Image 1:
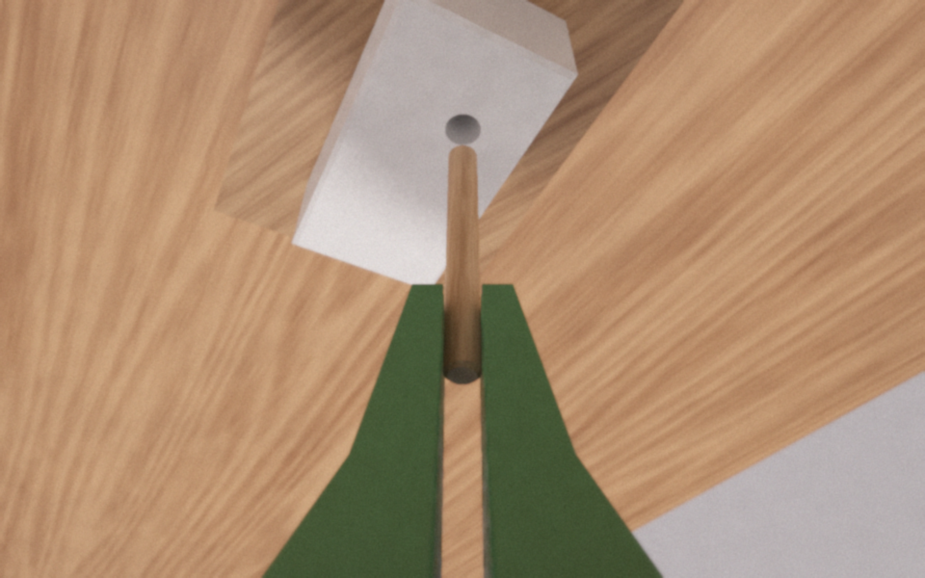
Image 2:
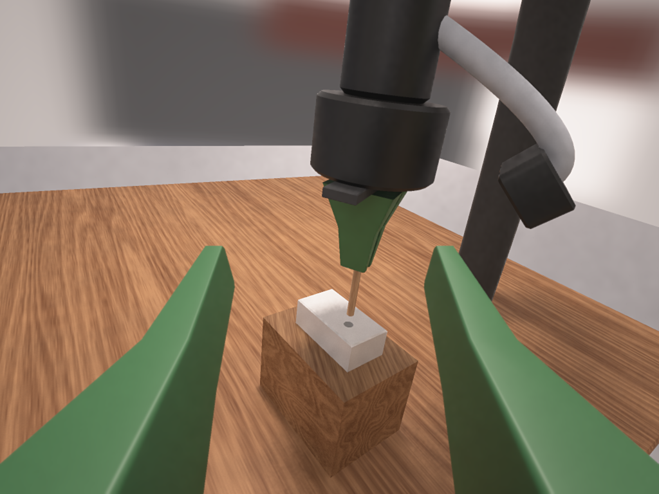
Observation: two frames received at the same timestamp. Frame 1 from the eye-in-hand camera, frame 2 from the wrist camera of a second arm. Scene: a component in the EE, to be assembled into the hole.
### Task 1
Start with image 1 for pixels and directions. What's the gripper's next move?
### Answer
It's lined up and straight, so slide it straight in.
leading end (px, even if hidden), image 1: [462, 155]
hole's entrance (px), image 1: [462, 129]
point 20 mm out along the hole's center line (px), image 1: [462, 191]
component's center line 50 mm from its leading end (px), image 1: [462, 361]
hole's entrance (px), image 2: [348, 324]
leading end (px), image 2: [350, 314]
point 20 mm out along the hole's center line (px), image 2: [352, 302]
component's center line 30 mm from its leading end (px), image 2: [356, 279]
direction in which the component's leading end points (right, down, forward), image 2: [-0.11, 0.90, 0.42]
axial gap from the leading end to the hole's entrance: 9 mm
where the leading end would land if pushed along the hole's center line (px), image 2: [348, 324]
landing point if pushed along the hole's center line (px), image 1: [462, 129]
